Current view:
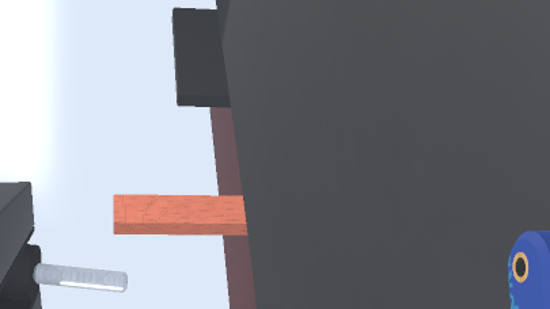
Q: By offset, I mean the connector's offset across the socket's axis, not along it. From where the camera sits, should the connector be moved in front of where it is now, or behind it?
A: behind
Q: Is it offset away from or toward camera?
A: Toward
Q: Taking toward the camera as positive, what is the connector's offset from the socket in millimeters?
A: 1 mm
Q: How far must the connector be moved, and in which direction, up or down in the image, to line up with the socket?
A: 1 mm up
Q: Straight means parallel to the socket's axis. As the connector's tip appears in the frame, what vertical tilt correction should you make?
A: Tip tilted up
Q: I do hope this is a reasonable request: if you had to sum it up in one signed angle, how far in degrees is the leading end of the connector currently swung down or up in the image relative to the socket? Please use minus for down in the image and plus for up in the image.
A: -6°
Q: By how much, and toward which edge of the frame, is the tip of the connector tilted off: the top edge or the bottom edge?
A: 6° toward the bottom edge
